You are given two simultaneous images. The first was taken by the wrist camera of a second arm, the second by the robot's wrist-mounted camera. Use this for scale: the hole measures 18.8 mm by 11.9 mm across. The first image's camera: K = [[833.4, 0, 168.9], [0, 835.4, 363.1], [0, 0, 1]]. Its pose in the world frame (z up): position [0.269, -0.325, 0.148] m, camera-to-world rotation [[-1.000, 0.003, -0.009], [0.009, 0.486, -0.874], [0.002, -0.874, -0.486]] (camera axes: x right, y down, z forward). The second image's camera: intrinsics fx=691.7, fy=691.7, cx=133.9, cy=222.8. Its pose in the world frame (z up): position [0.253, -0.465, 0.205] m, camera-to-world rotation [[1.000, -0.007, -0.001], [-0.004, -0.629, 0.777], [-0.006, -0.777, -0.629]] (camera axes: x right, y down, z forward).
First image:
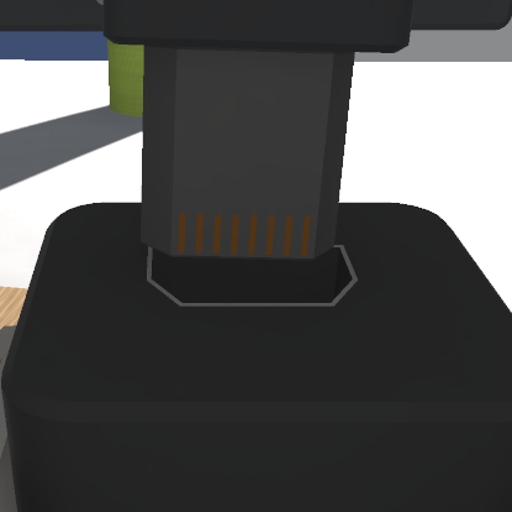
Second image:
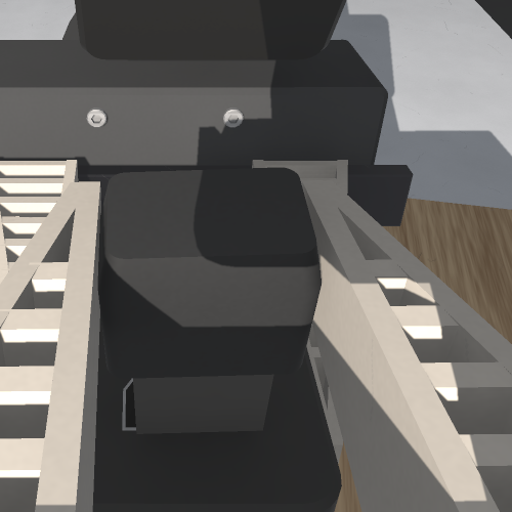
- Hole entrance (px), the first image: [251, 273]
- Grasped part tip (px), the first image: [236, 243]
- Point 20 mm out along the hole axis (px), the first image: [263, 52]
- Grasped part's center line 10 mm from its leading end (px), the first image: [243, 135]
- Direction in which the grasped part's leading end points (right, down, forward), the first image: [-0.03, 0.92, 0.39]
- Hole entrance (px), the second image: [186, 396]
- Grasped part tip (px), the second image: [196, 398]
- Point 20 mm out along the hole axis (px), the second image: [192, 300]
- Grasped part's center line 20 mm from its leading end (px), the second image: [201, 317]
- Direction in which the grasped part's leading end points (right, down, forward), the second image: [0.03, 0.70, 0.71]
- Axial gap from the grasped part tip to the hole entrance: 0.002 m
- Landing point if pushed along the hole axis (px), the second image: [195, 407]
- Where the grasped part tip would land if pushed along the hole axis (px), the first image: [235, 263]

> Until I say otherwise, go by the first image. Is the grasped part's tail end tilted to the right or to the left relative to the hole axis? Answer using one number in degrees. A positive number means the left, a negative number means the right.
-1

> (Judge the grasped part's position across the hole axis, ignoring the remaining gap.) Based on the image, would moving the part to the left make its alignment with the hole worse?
Yes

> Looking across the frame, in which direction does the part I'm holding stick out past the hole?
To the left.

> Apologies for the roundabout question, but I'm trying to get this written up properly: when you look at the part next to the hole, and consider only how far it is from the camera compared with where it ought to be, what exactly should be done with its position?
Move it closer to the camera

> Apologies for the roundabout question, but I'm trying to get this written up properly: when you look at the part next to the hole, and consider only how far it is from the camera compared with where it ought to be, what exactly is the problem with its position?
It's too far from the camera

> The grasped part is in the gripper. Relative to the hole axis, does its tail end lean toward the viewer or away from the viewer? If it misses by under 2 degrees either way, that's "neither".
Away

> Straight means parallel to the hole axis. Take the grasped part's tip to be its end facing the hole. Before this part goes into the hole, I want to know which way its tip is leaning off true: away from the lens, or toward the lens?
Toward the lens

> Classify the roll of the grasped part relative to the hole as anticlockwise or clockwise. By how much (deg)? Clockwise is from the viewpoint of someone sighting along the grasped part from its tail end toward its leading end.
1 degree anticlockwise

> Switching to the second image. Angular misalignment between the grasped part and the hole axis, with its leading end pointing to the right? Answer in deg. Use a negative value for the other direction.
1

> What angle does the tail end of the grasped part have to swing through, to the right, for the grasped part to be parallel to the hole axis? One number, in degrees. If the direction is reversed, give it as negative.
1
